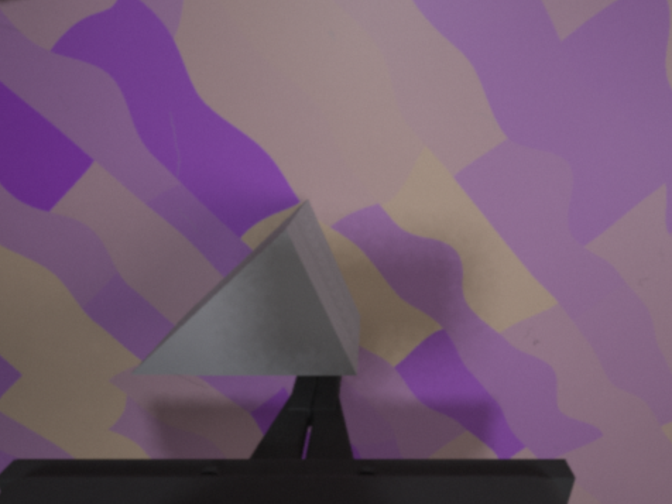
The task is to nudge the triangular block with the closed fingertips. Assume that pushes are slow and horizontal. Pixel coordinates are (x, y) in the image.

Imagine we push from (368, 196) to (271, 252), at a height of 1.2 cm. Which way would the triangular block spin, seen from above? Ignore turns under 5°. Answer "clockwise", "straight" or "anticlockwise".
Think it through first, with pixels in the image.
In the image, it goes mostly left.
The center of mass is at (271, 302). Projected to the push's height, it's at (275, 294).
The push's line passes above the center of mass.
Pushing left, above the center of mass, turns it counterclockwise.
Answer: anticlockwise
